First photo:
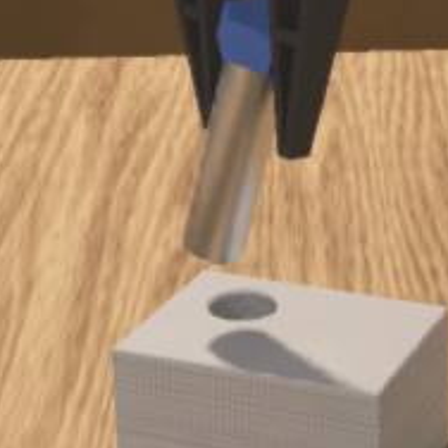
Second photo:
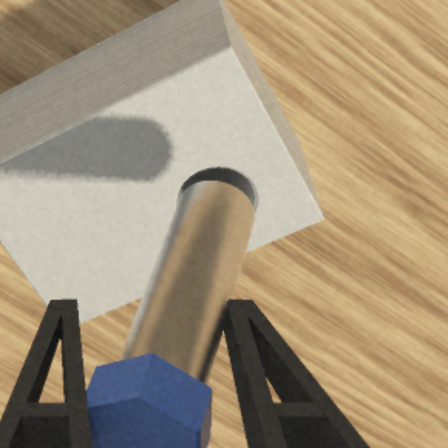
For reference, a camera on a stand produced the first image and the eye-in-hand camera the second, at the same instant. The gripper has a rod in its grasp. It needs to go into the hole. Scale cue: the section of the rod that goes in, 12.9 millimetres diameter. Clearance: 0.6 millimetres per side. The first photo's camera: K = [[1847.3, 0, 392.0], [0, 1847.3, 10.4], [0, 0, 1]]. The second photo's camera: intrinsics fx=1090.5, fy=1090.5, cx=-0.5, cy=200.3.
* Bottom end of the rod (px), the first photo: (211, 250)
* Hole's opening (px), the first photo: (243, 304)
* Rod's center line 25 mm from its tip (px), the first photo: (238, 143)
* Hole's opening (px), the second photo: (216, 202)
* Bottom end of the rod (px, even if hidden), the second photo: (217, 206)
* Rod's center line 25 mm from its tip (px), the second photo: (185, 304)
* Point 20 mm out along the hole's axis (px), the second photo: (227, 265)
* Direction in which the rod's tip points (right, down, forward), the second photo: [0.34, -0.59, 0.73]
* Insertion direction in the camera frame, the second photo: [0.07, -0.53, 0.84]
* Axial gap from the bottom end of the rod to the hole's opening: 14.8 mm
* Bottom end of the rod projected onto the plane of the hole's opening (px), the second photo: (209, 162)
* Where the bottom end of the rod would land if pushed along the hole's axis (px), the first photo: (214, 318)
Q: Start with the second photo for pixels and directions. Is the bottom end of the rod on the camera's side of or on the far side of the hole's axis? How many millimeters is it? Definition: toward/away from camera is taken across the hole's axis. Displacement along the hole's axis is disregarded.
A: 8.5 mm to the camera's side
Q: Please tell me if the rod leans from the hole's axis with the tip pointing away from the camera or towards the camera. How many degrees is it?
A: 2° towards
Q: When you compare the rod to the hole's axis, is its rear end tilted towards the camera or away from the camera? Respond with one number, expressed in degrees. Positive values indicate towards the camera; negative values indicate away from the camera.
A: -2
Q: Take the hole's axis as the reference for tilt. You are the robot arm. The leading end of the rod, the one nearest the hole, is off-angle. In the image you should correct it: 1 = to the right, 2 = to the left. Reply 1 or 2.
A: 2
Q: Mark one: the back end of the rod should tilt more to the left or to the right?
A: right
